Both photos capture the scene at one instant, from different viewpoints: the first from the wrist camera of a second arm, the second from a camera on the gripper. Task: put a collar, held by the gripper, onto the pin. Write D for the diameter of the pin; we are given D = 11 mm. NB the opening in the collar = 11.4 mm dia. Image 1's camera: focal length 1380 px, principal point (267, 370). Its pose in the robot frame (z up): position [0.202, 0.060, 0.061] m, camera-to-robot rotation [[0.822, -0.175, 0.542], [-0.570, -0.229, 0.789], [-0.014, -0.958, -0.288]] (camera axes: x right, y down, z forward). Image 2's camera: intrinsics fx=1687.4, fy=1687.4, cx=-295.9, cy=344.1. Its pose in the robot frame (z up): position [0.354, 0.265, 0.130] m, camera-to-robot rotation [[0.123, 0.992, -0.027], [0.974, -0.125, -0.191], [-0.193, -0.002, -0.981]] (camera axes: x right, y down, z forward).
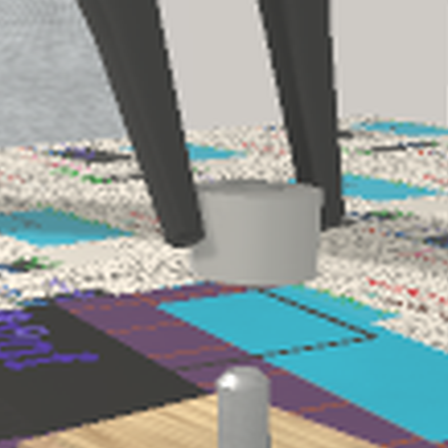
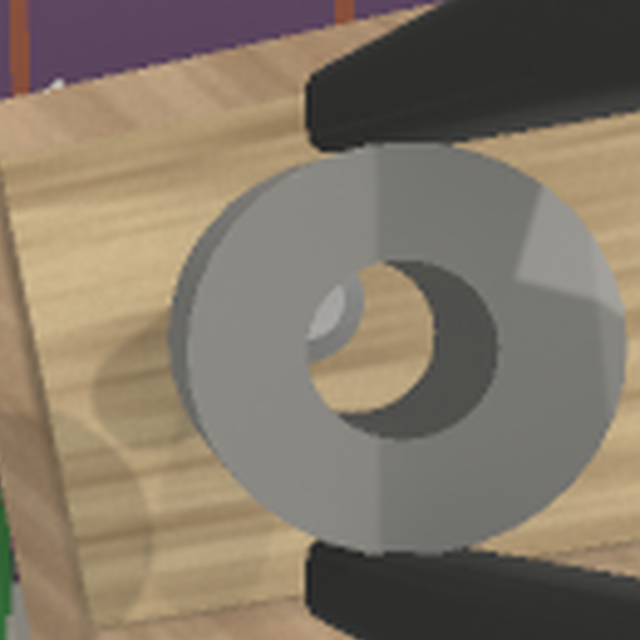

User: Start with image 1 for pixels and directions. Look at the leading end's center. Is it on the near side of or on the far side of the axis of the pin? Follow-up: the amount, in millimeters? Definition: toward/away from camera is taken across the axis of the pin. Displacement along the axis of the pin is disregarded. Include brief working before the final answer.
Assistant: Leading end at (253, 273), pin at (242, 371)
Gap along the axis ≈ 20.4 mm
Pushed straight on, it lands at (255, 368)
Its miss has a component of 2.6 px to the far side
Scale that way ≈ 1.37 px/mm
Offset = 2.6 / 1.37 = 1.9 mm
Answer: 1.9 mm to the far side
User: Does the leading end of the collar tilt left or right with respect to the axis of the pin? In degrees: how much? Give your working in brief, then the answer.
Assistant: Leading end at (253, 273)
10 mm back along its center line: (255, 225)
If it were straight, that would be at (252, 225)
The difference has a component of 2.8 px right
At about 4.96 px/mm, that's 2.8 / 4.96 = 0.6 mm
Its rear end leans asin(0.6 / 10) = 3° that way, so its leading end points left
Answer: 3° left
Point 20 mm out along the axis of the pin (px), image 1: (241, 277)
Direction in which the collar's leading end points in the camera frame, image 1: [-0.04, 0.96, 0.26]
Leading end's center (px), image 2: (351, 335)
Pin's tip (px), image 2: (301, 300)
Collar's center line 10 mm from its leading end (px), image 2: (378, 343)
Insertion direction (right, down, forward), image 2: [0.19, 0.00, 0.98]
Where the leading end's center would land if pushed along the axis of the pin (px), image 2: (307, 337)
